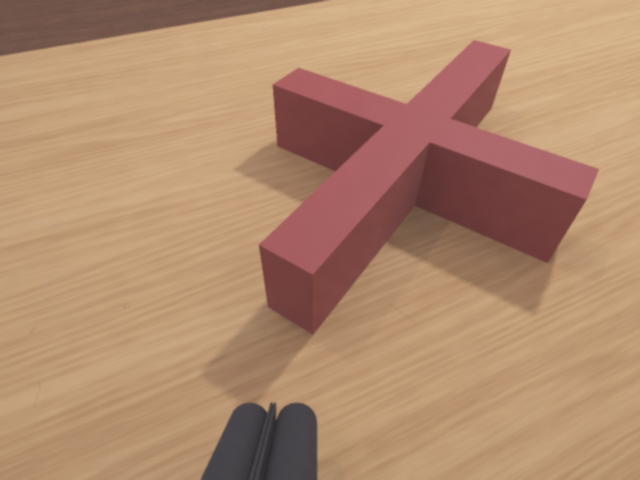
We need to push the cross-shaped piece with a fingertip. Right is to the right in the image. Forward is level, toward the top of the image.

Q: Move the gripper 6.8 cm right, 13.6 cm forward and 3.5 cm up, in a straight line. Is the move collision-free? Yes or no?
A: No
